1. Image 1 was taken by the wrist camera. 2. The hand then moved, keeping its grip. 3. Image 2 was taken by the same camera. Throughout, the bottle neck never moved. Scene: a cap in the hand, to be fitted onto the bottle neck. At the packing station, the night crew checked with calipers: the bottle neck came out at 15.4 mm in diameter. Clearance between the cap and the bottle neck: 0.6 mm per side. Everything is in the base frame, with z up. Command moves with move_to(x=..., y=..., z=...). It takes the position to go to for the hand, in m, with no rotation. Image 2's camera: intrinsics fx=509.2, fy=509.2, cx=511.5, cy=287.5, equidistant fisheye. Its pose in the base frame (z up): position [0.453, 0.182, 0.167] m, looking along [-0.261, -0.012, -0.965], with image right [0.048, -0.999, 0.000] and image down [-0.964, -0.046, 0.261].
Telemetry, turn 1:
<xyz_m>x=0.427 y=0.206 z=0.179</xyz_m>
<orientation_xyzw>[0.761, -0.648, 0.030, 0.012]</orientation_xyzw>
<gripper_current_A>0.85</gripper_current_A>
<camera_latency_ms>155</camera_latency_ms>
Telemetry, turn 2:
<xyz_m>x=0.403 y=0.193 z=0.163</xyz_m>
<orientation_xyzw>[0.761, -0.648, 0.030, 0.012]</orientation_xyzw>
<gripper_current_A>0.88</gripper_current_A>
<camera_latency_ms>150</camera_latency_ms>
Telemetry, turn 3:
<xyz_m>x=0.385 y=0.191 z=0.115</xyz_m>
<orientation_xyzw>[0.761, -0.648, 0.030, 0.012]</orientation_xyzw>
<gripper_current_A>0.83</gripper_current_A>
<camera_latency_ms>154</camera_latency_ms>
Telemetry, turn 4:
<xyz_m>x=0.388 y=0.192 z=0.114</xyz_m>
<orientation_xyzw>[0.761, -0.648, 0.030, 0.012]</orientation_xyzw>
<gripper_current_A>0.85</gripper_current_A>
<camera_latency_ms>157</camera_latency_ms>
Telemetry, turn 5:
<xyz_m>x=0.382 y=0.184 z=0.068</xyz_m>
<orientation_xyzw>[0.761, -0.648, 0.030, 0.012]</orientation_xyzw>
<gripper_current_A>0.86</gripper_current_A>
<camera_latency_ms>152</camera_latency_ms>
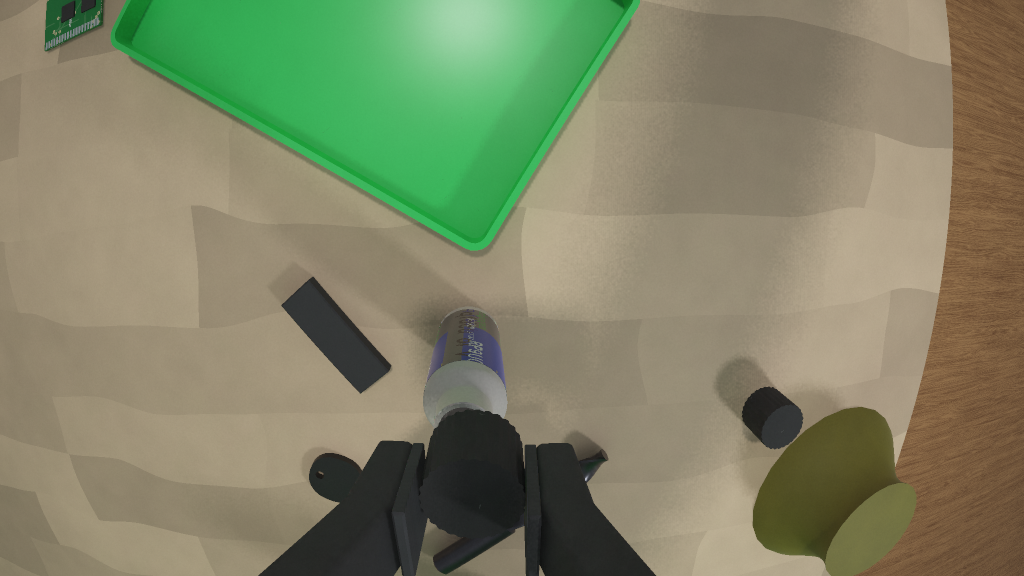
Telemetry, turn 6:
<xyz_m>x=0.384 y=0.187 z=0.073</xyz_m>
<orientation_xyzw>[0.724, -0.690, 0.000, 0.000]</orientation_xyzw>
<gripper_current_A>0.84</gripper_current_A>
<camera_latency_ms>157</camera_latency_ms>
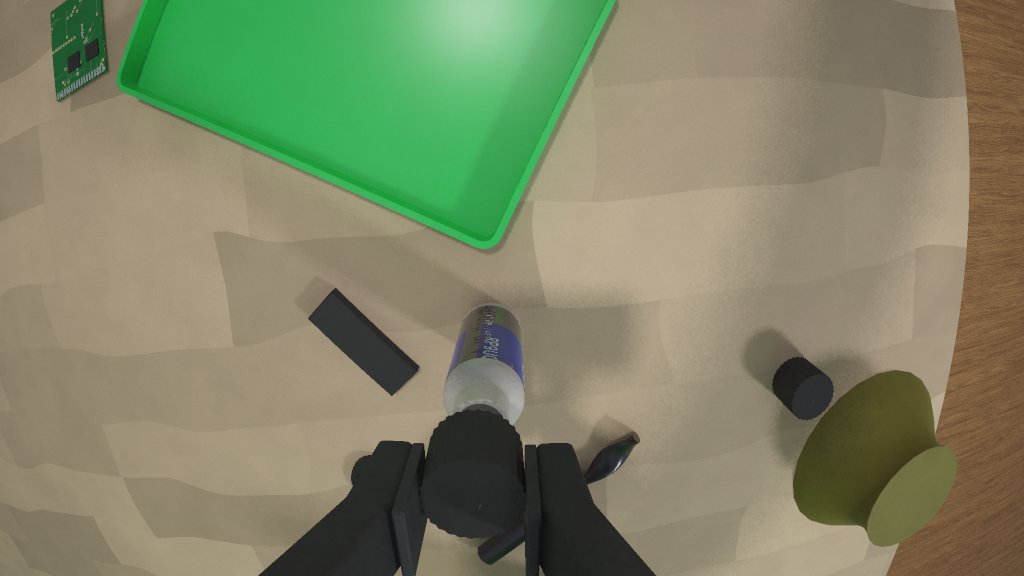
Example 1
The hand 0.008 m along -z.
move_to(x=0.384, y=0.187, z=0.065)

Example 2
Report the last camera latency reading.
157 ms

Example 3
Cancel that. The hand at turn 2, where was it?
x=0.403 y=0.193 z=0.163

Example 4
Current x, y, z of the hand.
x=0.384 y=0.187 z=0.073
